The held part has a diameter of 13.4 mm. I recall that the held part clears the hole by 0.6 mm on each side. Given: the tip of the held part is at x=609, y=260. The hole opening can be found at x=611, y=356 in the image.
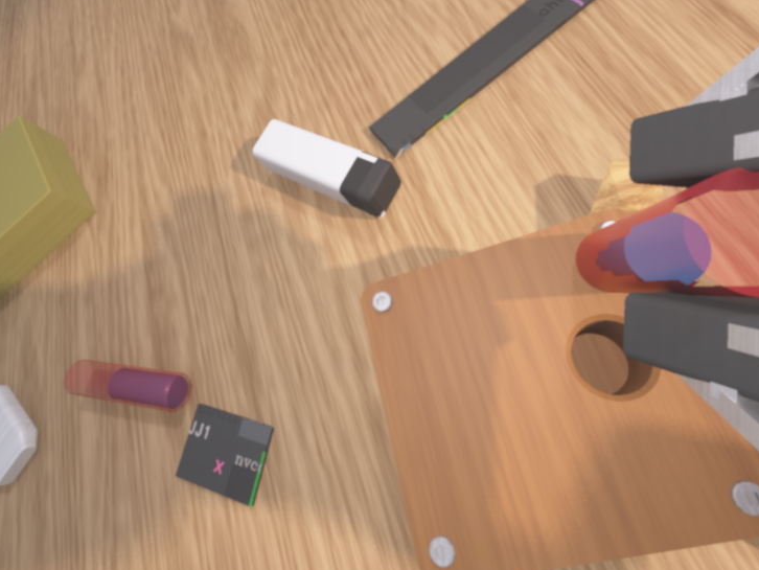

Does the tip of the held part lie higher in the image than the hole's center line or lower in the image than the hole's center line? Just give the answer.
higher
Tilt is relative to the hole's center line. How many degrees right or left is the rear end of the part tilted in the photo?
3.9° right.
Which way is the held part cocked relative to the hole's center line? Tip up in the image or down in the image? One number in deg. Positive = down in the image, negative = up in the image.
-13.2
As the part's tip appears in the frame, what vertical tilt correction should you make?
Tip tilted down
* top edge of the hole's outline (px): x=604, y=319
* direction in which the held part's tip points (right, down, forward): [0.24, 0.14, 0.96]
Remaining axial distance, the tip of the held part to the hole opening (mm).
Hard to tell from nearly end-on: probably 0 to 9 mm. A look from the side would settle it.
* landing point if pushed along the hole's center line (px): x=607, y=262
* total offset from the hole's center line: 19.4 mm
